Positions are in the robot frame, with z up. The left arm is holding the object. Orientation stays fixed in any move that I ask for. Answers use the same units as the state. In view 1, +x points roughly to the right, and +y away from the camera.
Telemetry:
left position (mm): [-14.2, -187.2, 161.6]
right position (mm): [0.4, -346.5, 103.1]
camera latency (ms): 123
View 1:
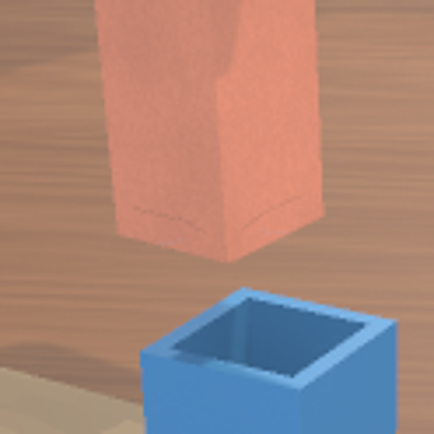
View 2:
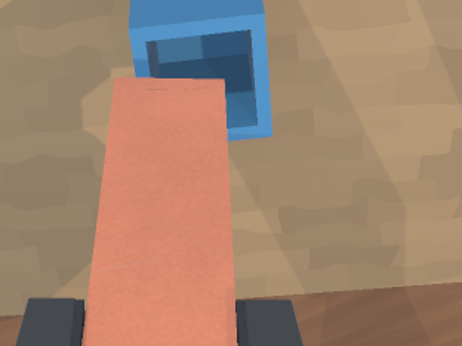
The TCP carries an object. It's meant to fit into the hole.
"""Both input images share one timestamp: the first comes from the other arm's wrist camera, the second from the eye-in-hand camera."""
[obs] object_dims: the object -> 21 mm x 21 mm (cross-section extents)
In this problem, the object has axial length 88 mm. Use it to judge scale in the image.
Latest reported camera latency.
123 ms

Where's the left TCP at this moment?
[-14.2, -187.2, 161.6]

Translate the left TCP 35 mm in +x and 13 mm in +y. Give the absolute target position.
[20.8, -174.2, 161.6]
